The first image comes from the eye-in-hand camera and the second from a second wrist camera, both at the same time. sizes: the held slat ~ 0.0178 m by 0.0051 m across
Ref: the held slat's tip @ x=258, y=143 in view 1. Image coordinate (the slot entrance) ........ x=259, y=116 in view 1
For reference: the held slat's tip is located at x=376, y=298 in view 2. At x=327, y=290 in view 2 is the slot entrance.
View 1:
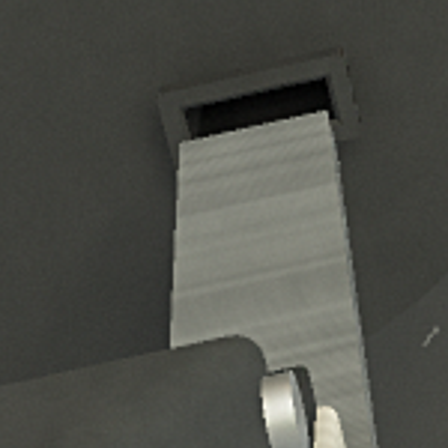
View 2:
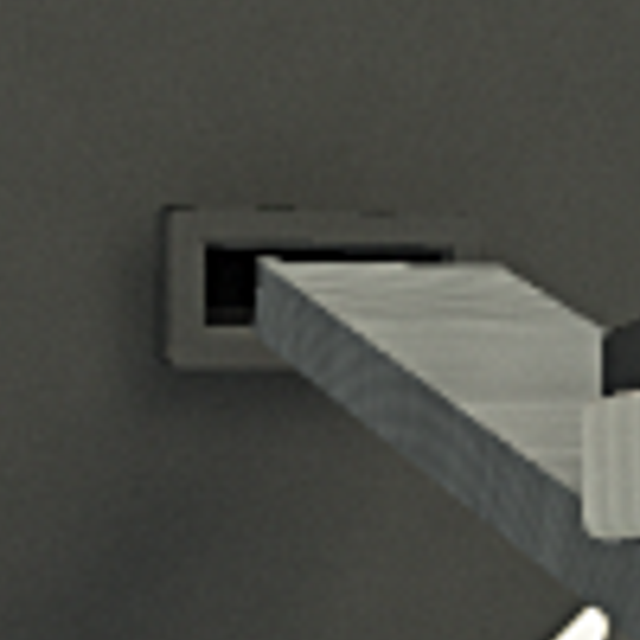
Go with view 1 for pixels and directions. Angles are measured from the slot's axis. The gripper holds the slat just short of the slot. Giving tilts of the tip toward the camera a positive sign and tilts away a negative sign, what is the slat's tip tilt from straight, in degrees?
+11°
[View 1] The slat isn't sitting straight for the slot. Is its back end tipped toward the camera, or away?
Away
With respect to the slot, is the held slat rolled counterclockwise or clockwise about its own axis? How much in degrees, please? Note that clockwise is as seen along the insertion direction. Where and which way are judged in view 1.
0°
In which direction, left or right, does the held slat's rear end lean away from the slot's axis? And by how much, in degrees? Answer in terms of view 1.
Right, 4°
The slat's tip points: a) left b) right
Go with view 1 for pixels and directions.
a
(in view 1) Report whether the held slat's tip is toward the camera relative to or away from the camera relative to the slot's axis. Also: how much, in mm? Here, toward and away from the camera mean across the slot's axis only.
Away, 0.1 mm
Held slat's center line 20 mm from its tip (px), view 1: x=262, y=240
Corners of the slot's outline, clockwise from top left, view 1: x=182, y=111, x=326, y=79, x=335, y=120, x=193, y=152
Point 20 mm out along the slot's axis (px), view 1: x=255, y=174
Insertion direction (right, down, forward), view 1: [-0.06, -0.27, 0.96]
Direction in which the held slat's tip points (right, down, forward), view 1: [-0.10, -0.45, 0.89]
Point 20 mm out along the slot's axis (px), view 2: x=430, y=304
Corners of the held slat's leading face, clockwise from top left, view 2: x=259, y=259, x=498, y=265, x=490, y=336, x=252, y=332
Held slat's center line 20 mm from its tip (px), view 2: x=485, y=374
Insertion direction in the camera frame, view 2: [-0.38, -0.17, 0.91]
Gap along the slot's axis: 9.8 mm
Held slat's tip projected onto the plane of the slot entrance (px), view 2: x=328, y=292
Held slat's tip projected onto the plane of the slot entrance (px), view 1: x=260, y=116
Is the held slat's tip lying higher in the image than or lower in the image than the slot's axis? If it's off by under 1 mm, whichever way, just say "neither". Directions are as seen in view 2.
neither
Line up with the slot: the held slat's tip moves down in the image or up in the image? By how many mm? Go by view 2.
Up, 0.1 mm
